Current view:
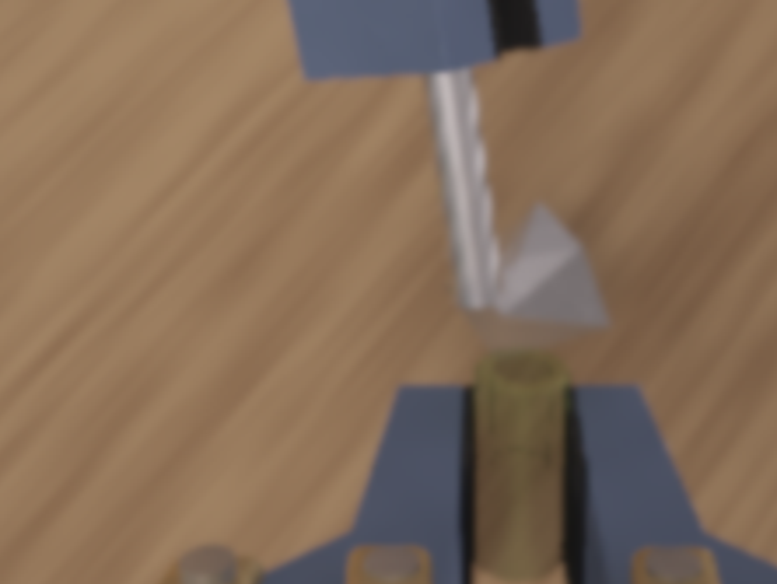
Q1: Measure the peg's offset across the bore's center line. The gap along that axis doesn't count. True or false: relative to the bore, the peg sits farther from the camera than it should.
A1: True

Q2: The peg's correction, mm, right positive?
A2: 5.1 mm

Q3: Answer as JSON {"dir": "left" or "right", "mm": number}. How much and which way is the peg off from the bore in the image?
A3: {"dir": "left", "mm": 5.1}

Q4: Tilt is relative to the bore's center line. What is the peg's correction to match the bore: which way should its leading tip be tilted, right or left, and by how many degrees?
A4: Left, 9 degrees

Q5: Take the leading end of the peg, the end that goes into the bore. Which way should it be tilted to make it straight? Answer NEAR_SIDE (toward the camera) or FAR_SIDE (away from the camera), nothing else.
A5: FAR_SIDE

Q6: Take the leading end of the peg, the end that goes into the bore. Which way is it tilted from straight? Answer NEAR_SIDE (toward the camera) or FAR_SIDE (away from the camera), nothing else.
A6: NEAR_SIDE

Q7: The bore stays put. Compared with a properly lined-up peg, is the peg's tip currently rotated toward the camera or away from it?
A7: The tip is rotated 8° toward the camera.
